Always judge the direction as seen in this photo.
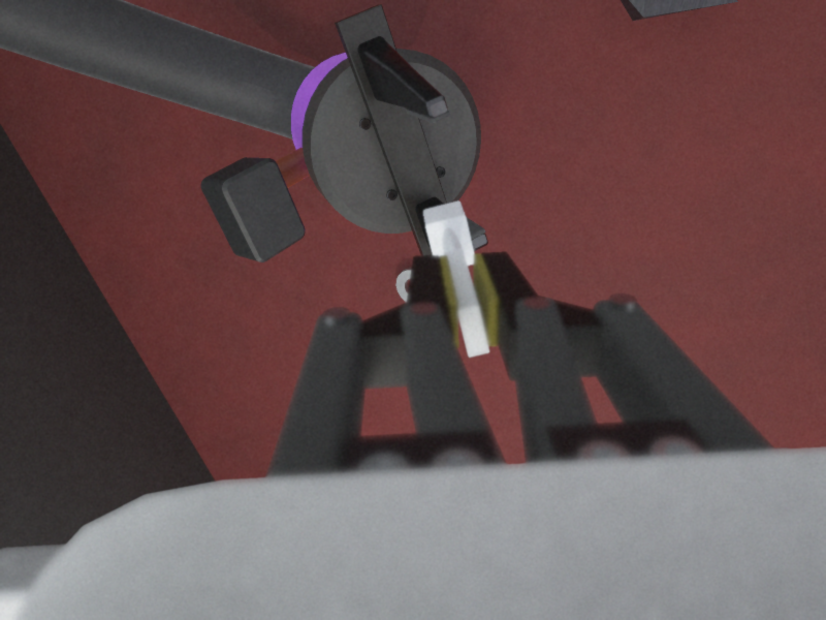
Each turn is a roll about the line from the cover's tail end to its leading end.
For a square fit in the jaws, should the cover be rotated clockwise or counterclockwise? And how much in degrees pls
Clockwise, 12°
